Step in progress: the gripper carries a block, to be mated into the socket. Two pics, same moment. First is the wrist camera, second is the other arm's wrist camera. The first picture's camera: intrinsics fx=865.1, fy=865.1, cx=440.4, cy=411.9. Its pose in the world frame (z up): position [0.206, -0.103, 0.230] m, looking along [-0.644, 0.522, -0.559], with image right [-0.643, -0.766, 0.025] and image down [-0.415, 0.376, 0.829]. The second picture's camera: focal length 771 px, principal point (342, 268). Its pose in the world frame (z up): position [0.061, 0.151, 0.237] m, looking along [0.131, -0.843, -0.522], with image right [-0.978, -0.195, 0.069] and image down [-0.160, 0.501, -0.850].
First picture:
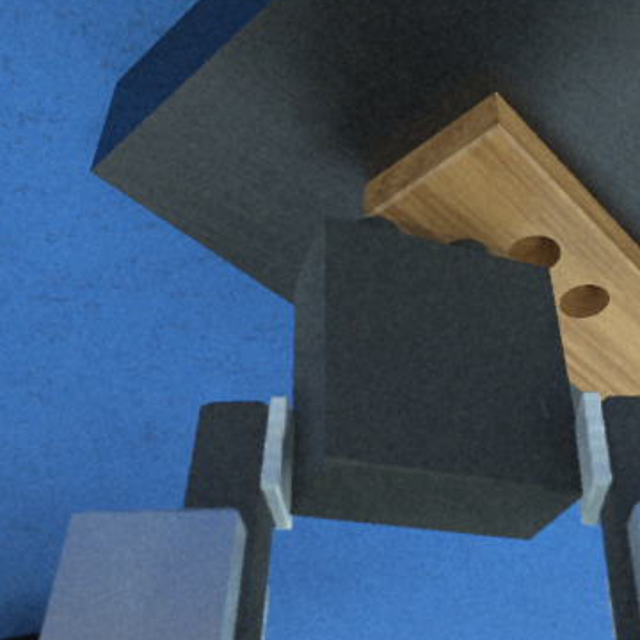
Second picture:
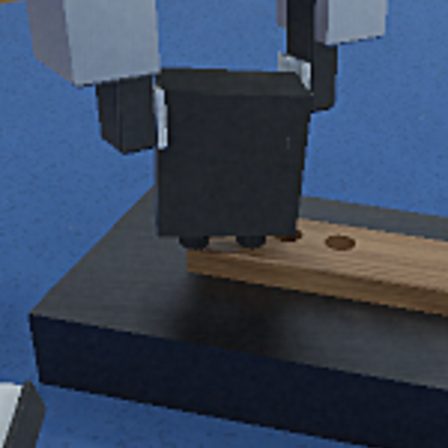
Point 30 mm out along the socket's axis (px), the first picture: (579, 418)
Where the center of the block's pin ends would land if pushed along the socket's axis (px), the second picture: (222, 245)
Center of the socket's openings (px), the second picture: (313, 238)
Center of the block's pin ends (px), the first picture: (419, 243)
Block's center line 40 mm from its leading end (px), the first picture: (435, 451)
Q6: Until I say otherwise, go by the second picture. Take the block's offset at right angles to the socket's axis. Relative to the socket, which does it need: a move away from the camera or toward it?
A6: away
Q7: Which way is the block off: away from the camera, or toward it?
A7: toward
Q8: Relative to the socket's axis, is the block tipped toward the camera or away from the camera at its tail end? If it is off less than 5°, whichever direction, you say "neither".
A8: neither
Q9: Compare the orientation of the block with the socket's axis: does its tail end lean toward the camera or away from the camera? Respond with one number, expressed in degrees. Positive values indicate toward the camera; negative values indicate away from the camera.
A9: 1.0
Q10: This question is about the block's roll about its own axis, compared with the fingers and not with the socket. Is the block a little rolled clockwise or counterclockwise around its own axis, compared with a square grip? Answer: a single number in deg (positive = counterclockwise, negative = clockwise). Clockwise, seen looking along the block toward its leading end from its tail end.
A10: -23.2
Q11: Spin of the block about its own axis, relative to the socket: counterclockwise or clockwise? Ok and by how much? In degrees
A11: Counterclockwise, 27.1°
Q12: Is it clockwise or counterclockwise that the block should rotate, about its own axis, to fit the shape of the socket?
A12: Clockwise
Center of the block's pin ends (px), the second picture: (222, 242)
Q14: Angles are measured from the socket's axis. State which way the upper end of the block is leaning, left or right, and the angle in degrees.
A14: Right, 3.8 degrees
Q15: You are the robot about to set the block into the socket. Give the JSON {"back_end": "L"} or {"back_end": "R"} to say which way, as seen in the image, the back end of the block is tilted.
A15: {"back_end": "R"}
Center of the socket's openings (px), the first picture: (559, 279)
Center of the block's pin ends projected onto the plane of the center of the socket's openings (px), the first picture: (419, 239)
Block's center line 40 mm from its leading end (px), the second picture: (231, 112)
